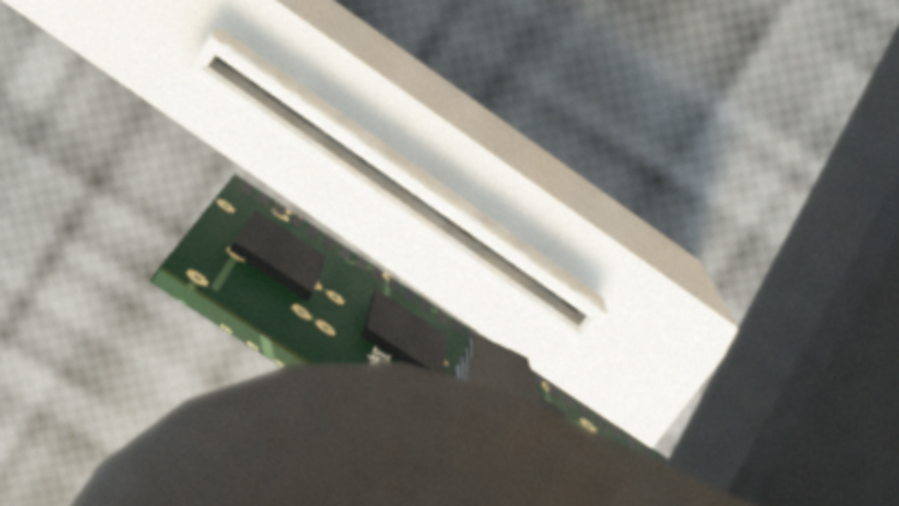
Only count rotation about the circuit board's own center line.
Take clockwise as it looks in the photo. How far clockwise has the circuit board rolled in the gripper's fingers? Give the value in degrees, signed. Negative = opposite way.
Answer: +8
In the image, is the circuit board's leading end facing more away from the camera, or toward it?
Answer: away
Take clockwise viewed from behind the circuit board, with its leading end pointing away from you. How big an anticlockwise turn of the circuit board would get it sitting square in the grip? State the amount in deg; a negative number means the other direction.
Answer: +8
